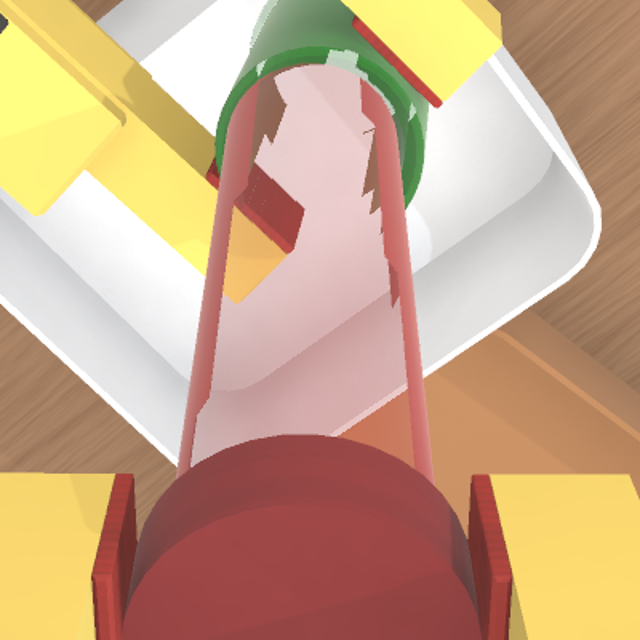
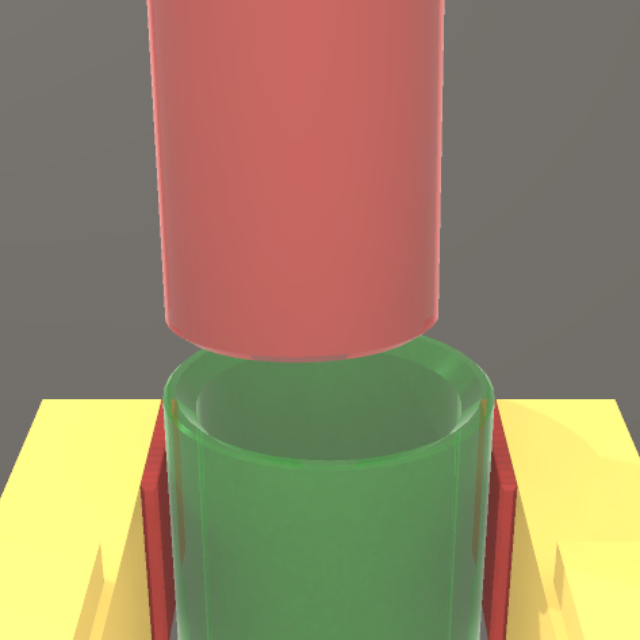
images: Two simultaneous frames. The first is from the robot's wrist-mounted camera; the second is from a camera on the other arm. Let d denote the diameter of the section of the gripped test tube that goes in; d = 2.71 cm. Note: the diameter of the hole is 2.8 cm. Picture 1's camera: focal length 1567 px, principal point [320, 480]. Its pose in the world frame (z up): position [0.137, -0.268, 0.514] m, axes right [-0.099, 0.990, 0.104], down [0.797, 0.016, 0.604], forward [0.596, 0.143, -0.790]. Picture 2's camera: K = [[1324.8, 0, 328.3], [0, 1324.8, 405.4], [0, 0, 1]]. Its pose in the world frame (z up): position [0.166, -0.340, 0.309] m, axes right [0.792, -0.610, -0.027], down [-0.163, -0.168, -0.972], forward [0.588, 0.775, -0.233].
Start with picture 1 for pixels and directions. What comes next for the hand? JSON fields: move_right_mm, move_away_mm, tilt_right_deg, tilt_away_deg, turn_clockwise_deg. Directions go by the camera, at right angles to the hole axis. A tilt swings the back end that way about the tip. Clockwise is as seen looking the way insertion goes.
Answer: {"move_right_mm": 1.4, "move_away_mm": 3.7, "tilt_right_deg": -5, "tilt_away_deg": -2, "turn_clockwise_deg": 0}
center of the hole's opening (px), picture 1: [318, 153]
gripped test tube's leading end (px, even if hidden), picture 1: [311, 145]
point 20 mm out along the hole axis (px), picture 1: [307, 193]
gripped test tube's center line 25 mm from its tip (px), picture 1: [310, 207]
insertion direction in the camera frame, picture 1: [0.08, -0.49, 0.87]
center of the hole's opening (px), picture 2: [328, 385]
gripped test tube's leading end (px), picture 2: [302, 322]
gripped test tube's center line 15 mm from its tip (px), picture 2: [299, 172]
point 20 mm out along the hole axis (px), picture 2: [328, 202]
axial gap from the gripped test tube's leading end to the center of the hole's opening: 8.5 mm
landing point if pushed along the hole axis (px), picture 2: [303, 398]
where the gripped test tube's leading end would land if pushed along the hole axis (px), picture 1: [316, 129]
